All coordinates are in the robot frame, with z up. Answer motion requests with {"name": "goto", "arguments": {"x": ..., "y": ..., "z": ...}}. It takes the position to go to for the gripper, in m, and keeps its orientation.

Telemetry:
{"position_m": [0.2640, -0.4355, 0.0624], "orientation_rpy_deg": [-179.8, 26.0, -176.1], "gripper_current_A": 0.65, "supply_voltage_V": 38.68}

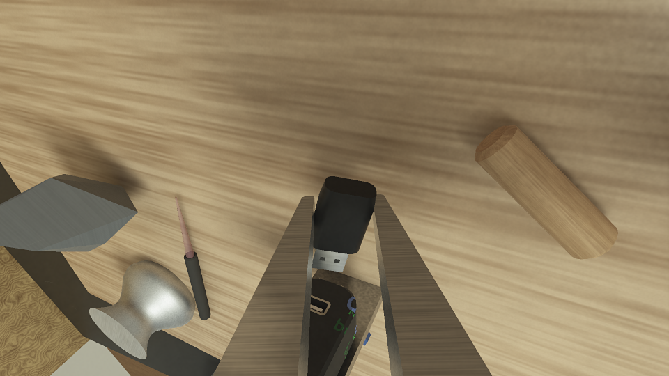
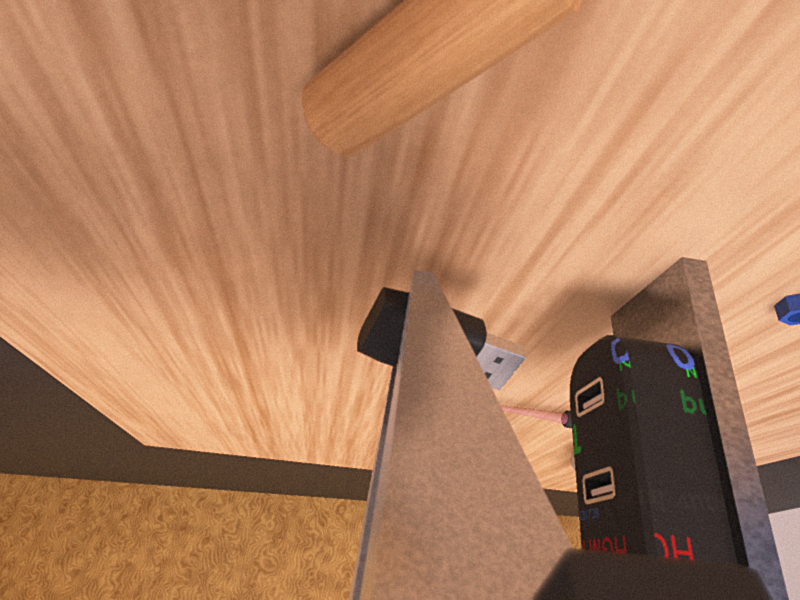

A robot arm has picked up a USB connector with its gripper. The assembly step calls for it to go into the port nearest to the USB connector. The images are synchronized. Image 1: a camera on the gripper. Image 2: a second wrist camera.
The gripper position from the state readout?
[0.2640, -0.4355, 0.0624]
